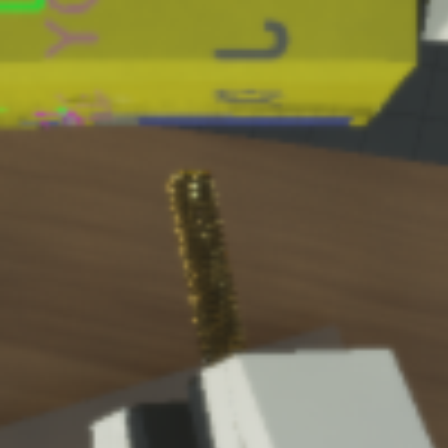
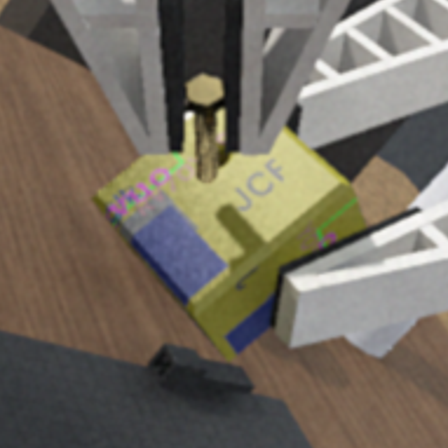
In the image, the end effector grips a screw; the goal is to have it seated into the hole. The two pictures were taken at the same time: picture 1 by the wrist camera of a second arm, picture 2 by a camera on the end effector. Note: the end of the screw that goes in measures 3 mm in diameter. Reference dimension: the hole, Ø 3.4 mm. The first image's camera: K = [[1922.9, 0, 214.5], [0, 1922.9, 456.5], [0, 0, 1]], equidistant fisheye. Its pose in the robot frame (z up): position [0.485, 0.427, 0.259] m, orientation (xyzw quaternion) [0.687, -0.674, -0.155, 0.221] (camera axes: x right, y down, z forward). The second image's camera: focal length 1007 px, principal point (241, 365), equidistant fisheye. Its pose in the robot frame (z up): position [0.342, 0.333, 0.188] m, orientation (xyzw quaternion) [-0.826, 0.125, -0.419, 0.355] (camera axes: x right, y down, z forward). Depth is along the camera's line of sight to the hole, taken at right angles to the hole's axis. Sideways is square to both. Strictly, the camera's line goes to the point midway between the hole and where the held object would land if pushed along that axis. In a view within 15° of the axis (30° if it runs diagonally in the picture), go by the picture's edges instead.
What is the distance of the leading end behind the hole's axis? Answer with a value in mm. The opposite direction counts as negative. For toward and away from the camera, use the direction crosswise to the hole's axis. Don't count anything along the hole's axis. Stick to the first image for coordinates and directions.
3.5
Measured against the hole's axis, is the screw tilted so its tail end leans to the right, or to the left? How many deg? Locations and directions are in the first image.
11° right
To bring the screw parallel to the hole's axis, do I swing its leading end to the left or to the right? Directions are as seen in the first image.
right
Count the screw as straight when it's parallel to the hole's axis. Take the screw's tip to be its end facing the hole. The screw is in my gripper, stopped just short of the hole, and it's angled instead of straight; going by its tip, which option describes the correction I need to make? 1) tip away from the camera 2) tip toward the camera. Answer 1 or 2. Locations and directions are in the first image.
2
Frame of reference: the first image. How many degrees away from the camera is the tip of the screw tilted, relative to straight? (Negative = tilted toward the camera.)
14°
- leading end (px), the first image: (188, 176)
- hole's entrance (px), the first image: (105, 99)
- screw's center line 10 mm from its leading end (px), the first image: (220, 331)
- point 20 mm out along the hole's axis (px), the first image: (105, 433)
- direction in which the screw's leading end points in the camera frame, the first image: [-0.20, -0.97, 0.15]
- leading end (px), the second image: (206, 174)
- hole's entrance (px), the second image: (217, 155)
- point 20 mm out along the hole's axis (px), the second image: (168, 66)
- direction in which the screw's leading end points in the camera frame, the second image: [-0.02, 0.39, 0.92]
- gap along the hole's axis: 4.4 mm
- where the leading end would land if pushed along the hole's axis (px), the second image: (216, 191)
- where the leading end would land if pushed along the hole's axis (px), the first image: (188, 106)
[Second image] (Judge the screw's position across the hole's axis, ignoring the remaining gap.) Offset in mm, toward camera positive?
5.6 mm
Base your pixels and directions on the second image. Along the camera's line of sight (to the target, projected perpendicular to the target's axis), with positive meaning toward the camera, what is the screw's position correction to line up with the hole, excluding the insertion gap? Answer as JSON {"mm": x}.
{"mm": -5.6}
